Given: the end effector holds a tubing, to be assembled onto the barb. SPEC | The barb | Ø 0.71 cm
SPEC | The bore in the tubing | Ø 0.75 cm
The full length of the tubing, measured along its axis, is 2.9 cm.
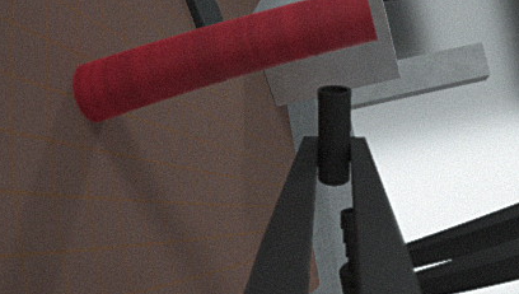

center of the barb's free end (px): (349, 211)
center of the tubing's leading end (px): (333, 179)
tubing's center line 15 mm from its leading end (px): (334, 134)
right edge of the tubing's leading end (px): (349, 179)
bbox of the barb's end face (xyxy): [340, 207, 357, 215]
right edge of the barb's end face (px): (357, 209)
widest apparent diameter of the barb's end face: 18 px
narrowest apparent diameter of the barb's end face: 7 px
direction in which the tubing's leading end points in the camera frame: [0.00, 0.92, 0.40]
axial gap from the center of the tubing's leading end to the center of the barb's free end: 10 mm
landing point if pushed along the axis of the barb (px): (339, 208)

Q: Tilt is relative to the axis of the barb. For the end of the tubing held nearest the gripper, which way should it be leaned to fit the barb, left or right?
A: left

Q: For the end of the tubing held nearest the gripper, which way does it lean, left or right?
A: right

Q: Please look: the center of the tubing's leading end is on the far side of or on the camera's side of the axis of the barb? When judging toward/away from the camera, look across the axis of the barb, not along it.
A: far side

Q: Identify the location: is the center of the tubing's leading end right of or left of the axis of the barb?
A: left

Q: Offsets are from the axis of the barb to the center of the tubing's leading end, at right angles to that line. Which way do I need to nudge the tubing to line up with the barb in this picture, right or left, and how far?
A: Right, 3 mm

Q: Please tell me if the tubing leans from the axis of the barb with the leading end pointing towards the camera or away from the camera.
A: away

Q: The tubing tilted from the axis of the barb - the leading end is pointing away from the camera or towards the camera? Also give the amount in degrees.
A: 7° away
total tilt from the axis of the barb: 12°
